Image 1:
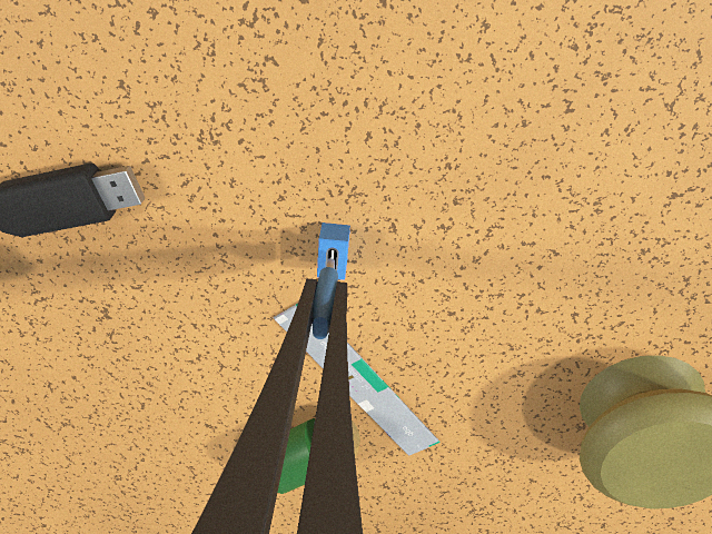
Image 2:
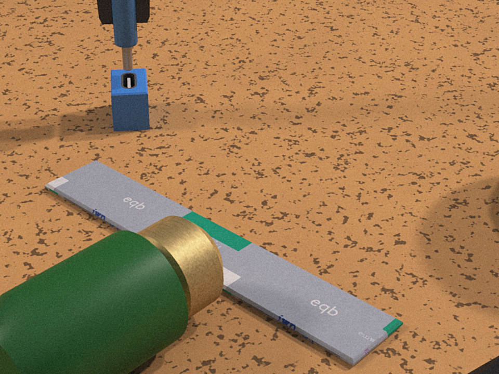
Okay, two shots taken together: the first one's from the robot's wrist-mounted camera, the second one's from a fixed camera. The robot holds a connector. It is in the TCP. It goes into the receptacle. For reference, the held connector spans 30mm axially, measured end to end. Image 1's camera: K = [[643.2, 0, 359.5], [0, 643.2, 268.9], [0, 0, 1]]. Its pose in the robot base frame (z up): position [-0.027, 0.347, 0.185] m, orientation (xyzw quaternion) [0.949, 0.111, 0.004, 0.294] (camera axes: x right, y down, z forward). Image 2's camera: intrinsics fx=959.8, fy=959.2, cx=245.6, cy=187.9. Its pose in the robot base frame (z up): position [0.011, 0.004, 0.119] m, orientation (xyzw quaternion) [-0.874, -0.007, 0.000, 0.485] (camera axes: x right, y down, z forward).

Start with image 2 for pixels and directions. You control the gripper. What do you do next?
It's lined up and straight, so guide it straight in.
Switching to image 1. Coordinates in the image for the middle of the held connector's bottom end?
(330, 268)
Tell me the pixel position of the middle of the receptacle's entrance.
(332, 260)
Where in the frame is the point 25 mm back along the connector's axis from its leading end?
(322, 317)
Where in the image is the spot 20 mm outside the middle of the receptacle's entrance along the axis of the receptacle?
(325, 297)
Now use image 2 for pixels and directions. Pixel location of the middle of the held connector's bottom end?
(127, 64)
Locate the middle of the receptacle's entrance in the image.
(128, 80)
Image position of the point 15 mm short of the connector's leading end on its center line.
(124, 9)
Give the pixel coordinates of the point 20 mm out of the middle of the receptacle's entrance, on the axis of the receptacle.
(124, 7)
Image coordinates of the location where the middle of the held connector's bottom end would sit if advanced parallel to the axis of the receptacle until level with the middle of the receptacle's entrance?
(128, 80)
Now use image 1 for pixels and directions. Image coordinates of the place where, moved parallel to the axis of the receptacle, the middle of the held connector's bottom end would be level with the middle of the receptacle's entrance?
(332, 260)
